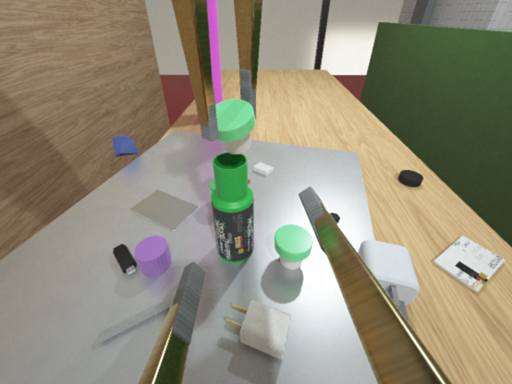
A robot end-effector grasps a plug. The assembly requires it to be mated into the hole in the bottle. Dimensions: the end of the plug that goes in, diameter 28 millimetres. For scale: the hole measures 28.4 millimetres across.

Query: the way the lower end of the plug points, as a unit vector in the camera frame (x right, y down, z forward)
[0.18, 0.63, 0.75]
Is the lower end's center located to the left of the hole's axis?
No
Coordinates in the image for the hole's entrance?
[230, 160]
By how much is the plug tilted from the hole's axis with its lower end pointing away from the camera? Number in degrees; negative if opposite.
17
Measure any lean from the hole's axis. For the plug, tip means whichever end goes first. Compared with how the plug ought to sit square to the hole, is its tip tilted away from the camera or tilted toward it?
Away from the camera
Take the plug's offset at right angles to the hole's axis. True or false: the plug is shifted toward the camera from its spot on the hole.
False
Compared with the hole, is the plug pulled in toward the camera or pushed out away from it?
Pushed out
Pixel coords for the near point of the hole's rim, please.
[230, 168]
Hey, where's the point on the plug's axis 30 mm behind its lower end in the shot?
[230, 118]
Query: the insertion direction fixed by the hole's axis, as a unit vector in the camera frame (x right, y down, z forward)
[0.01, 0.84, 0.54]
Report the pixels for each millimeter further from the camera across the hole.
0.6
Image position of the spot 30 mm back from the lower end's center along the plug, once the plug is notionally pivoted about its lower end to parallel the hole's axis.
[237, 112]
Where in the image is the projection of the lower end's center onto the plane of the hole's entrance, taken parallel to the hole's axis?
[238, 154]
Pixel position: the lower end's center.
[238, 144]
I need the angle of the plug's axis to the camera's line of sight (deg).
46 degrees
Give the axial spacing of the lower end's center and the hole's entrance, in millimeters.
11.1 mm
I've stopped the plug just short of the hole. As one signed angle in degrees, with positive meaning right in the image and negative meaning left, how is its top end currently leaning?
-11°
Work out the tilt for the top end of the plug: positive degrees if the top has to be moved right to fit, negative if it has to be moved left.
+11°
